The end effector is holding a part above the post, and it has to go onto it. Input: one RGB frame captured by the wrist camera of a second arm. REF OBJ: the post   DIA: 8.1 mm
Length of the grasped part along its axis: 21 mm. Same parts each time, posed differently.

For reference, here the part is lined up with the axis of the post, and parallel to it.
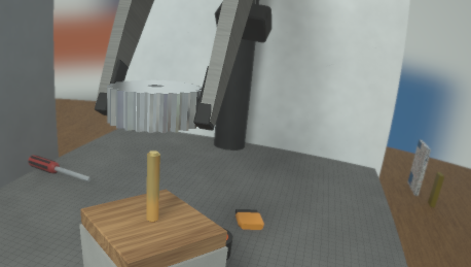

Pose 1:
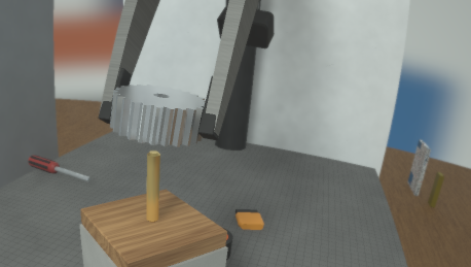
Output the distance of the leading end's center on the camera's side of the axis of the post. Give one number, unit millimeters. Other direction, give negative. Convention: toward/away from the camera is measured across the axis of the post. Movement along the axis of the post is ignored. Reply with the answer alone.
-0.3

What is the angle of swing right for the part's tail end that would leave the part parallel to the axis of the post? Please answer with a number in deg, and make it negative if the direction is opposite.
-6

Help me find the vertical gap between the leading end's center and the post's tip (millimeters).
14.3 mm

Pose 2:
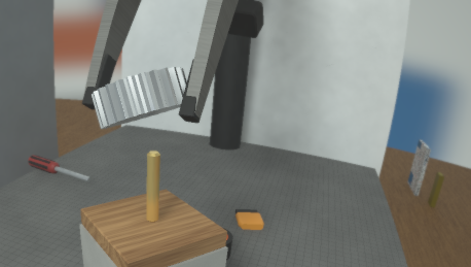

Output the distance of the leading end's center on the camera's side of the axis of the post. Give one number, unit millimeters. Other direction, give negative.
0.2

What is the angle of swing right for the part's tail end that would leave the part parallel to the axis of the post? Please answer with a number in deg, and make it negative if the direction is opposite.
17

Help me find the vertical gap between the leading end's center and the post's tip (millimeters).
22.7 mm

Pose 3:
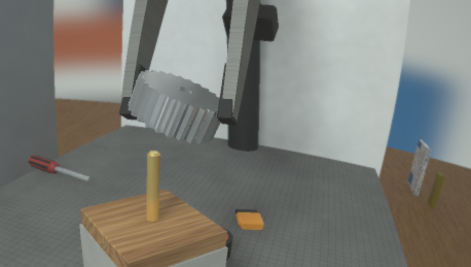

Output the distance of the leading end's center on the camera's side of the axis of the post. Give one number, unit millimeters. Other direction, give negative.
-7.3

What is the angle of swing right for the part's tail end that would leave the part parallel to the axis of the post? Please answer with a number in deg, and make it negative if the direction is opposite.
-18

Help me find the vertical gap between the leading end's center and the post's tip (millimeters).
18.7 mm

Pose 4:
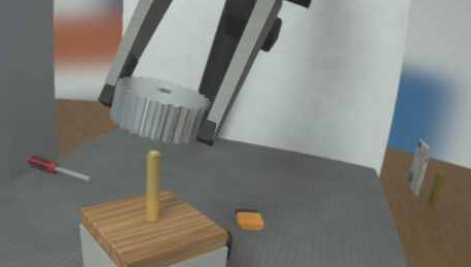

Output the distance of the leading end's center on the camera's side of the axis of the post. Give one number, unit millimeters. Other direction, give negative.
-1.8

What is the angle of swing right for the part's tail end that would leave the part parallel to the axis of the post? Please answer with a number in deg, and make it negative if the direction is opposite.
-12

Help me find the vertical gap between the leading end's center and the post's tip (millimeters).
17.5 mm

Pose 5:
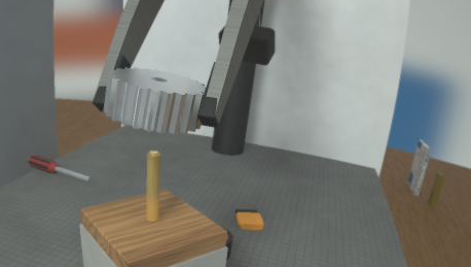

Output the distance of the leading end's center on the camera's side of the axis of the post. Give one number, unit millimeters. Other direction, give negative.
9.9

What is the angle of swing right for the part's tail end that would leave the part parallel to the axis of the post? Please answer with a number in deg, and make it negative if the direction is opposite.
-8

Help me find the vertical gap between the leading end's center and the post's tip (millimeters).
25.1 mm

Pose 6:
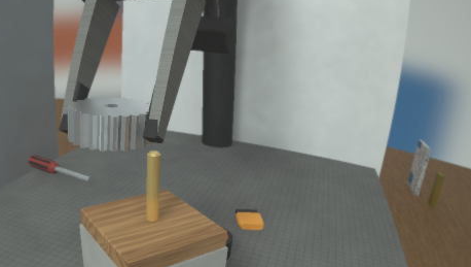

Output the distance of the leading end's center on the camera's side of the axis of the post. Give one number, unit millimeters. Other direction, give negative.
-19.4

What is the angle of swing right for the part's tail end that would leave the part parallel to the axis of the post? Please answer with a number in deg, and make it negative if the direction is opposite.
-3

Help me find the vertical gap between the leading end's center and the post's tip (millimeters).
4.2 mm

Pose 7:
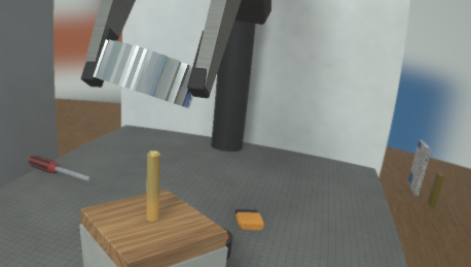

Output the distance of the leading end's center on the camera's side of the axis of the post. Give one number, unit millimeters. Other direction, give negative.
10.7

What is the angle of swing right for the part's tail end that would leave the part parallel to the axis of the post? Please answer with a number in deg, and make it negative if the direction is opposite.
-18

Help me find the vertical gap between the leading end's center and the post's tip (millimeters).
38.5 mm
